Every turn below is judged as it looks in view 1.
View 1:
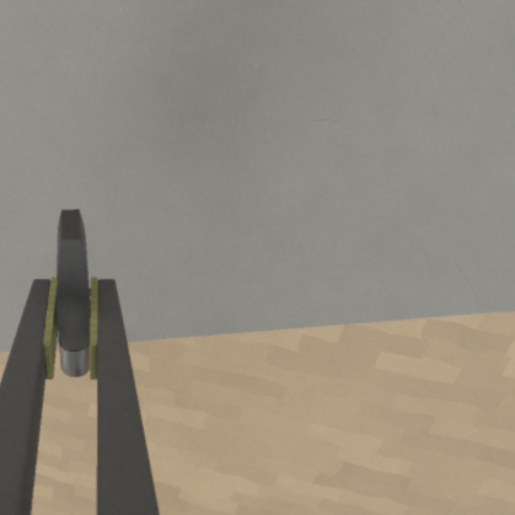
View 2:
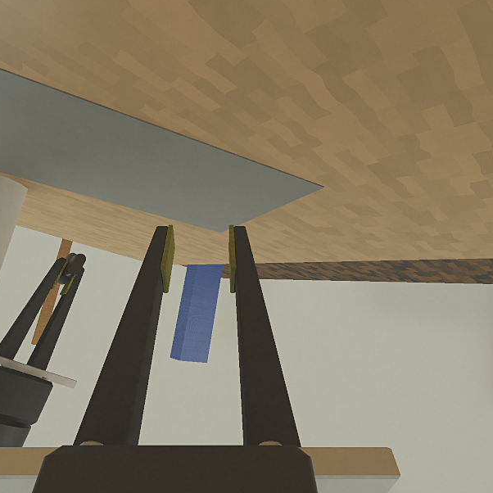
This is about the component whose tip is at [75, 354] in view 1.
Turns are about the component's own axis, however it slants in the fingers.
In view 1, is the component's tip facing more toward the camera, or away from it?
Away
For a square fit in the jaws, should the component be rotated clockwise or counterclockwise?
Clockwise
